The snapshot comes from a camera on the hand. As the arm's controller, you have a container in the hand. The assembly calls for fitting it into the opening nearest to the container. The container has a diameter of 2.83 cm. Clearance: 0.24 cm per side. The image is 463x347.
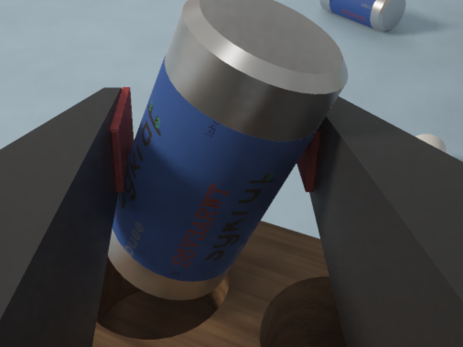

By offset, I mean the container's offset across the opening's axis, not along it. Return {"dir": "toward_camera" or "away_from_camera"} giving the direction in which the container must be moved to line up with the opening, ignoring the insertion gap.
{"dir": "toward_camera"}
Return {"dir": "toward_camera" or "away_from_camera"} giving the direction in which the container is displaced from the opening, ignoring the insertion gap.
{"dir": "away_from_camera"}
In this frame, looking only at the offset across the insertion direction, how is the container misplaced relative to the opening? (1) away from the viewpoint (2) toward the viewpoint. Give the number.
1
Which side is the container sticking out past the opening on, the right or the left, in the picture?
right
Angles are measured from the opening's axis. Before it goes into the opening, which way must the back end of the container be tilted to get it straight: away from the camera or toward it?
The back end must be tilted 6° away from the camera.
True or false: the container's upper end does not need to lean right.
true
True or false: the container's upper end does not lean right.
false
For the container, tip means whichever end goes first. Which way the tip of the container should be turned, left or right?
It should be turned to the right.
